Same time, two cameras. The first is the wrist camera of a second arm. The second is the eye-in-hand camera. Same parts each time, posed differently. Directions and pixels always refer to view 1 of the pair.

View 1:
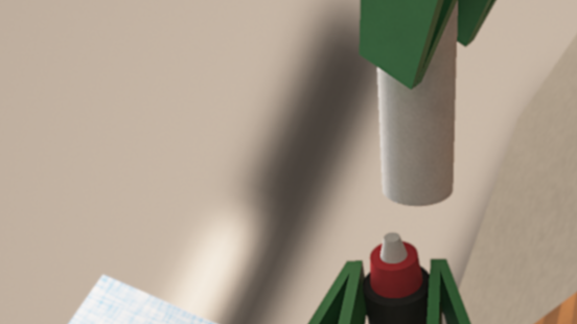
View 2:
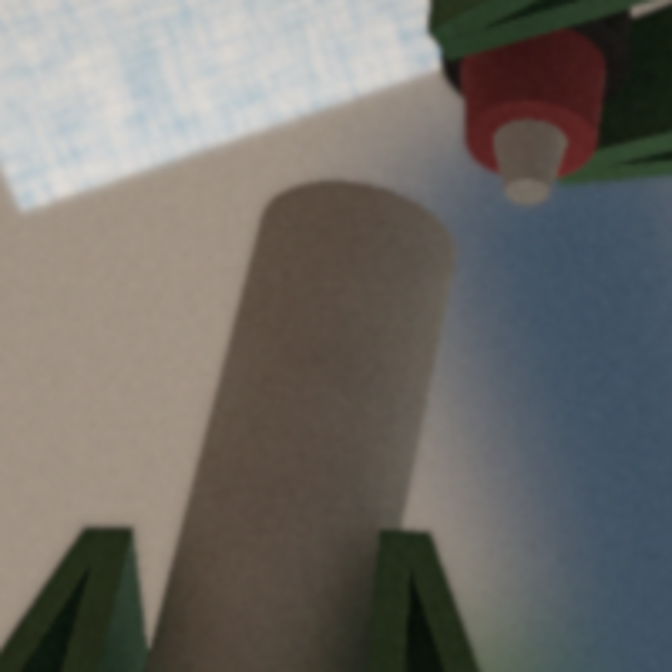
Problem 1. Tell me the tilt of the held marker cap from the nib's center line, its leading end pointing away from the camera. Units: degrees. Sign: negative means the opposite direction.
-5
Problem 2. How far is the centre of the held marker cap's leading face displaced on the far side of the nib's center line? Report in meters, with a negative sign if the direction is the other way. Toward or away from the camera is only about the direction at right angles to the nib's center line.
0.011
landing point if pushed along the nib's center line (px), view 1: [419, 205]

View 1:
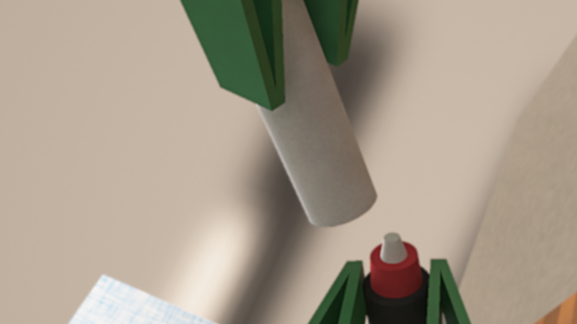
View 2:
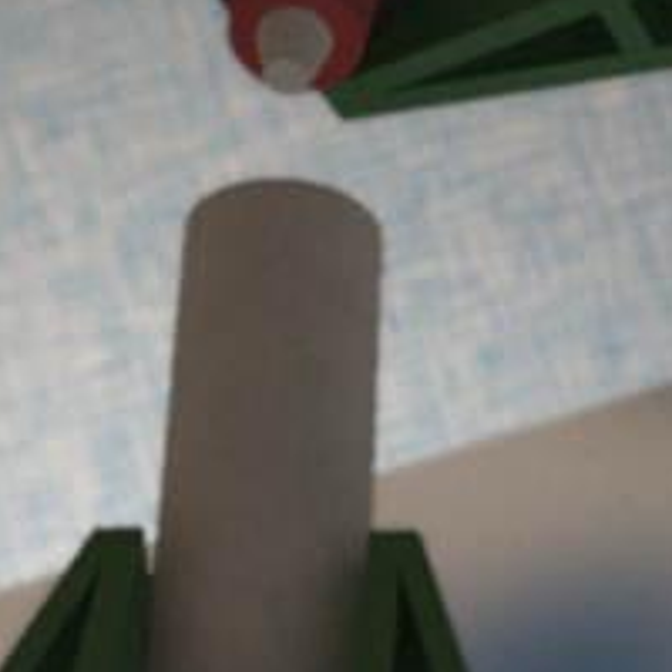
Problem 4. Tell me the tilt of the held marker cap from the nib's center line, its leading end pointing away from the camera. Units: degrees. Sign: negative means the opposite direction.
-6
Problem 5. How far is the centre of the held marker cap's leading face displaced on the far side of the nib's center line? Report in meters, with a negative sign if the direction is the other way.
0.009
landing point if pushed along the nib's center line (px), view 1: [345, 220]
